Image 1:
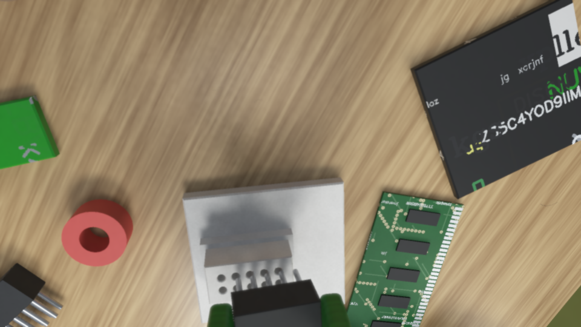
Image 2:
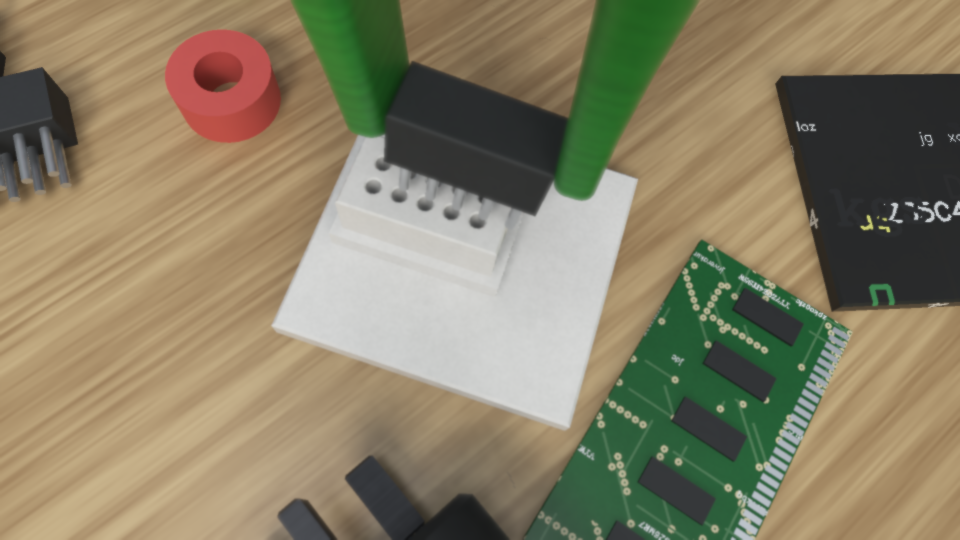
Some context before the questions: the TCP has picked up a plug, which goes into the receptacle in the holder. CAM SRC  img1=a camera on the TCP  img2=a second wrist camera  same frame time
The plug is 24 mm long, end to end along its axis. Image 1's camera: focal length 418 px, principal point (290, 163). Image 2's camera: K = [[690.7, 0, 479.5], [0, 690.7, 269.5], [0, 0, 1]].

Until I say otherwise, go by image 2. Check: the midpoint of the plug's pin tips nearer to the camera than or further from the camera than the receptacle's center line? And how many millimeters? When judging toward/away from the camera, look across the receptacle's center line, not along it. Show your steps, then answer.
Image 2: leading end at (461, 193), receptacle at (430, 191)
Image 1: leading end at (267, 282), receptacle at (250, 280)
Let g be the gap along the axis, d the offset away from image 2's camera, and s the offset to the right in image 2
s ≈ 5.8 mm
In image 2 it looks -0.3 mm out along the axis: 0.45 g + 0.89 d - 0.04 s = -0.3
In image 1 it looks 1.1 mm out along the axis: 0.57 g - 0.78 d - 0.24 s = 1.1
Solving: g = 2.5 mm, d = -1.4 mm
=> 1.4 mm nearer
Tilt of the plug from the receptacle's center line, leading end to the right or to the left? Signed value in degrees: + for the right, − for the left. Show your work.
Leading end at (461, 193)
20 mm back along its center line: (478, 132)
If it were straight, that would be at (467, 136)
The difference has a component of 10.4 px to the right
At about 6.46 px/mm, that's 10.4 / 6.46 = 1.6 mm
Its rear end leans asin(1.6 / 20) = 5° that way, so its leading end points to the left
=> -5
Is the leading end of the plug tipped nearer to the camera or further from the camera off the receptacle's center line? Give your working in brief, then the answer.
Leading end at (461, 193)
20 mm back along its center line: (478, 132)
If it were straight, that would be at (467, 136)
The difference has a component of 4.9 px further from the camera
At about 5.62 px/mm, that's 4.9 / 5.62 = 0.9 mm
Its rear end leans asin(0.9 / 20) = 3° that way, so its leading end points nearer to the camera
=> nearer
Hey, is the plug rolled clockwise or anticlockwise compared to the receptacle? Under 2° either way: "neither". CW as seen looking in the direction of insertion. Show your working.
Across its leading end, its midline runs from (403, 172) to (518, 214)
Matched to the receptacle, that would run from (403, 172) to (518, 214)
So it's rolled about 0°
=> neither
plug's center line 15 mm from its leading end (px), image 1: (274, 307)
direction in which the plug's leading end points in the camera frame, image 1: [-0.20, -0.26, 0.95]
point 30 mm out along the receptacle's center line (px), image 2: (431, 98)
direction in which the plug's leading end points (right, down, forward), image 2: [-0.15, 0.38, 0.91]
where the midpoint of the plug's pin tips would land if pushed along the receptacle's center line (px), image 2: (460, 200)
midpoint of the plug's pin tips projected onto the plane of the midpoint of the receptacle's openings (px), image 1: (267, 278)
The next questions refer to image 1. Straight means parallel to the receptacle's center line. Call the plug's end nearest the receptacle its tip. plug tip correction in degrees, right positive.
4
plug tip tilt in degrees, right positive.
-4
